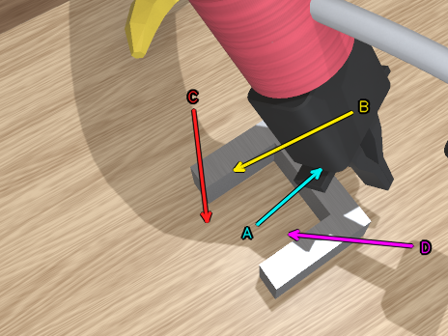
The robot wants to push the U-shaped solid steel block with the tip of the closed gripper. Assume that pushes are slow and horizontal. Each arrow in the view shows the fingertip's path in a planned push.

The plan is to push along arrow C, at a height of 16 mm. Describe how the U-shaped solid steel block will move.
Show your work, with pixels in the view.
The push goes from [193, 110] to [207, 221].
In the view, it goes mostly down.
The center of mass is at [287, 194].
The push's line passes left of the center of mass.
Pushing down, left of the center of mass, turns it counterclockwise.
Answer: It slides, and turns counterclockwise by about 30° (seen from above).
